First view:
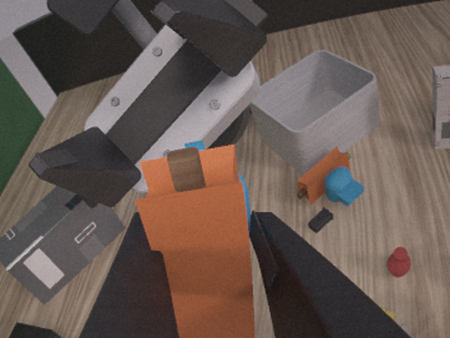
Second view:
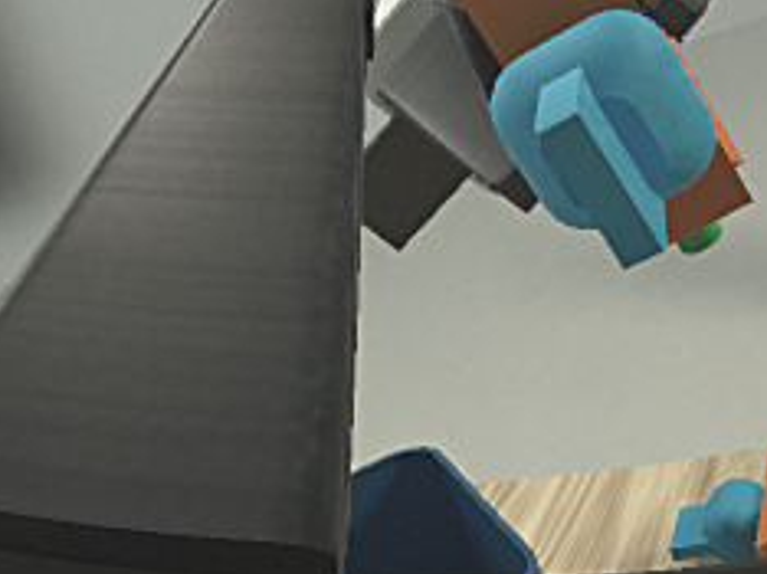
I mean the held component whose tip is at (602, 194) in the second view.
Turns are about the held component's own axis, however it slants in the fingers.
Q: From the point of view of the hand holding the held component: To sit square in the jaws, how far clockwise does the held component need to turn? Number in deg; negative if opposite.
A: 19
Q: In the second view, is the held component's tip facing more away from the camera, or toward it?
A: Toward
